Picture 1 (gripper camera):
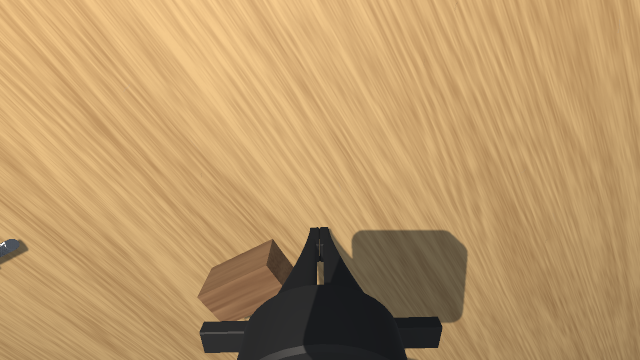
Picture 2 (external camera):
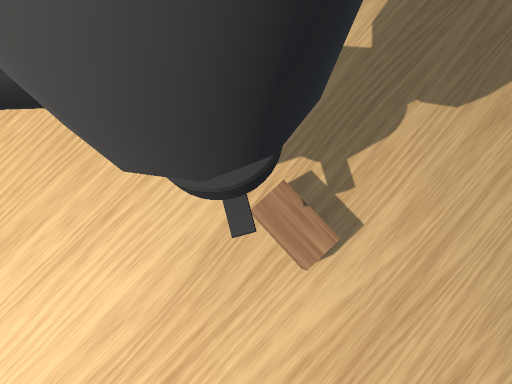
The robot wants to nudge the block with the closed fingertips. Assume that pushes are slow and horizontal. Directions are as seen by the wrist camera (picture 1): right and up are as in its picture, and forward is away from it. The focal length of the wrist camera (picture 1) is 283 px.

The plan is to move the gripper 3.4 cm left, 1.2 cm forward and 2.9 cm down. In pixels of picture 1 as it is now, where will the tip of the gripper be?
(271, 273)

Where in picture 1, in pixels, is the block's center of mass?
(248, 281)

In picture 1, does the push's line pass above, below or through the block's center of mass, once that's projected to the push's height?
Below it

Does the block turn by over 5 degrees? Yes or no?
Yes
